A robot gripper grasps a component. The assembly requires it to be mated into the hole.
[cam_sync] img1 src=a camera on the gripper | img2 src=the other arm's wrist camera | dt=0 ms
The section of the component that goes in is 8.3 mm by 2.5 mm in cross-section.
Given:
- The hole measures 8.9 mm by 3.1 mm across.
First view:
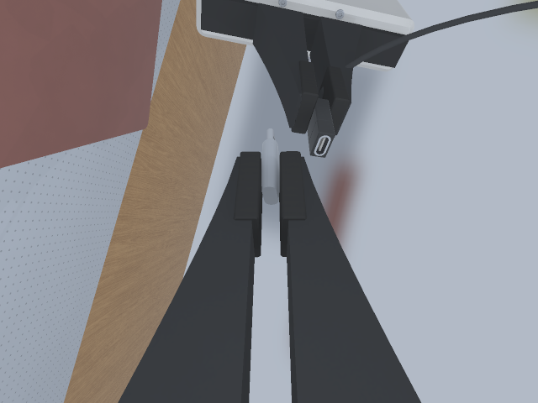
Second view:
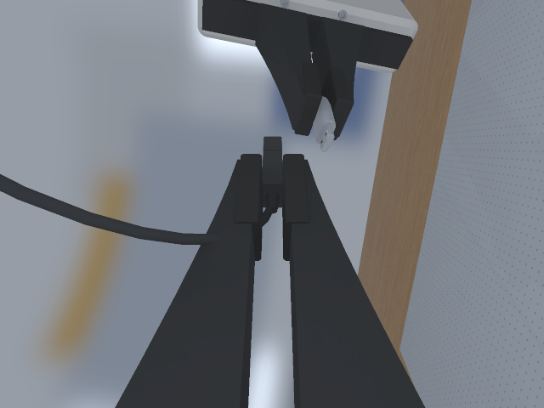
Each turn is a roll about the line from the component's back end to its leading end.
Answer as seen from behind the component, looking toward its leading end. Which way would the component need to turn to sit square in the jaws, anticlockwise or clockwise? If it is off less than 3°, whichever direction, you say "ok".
Clockwise
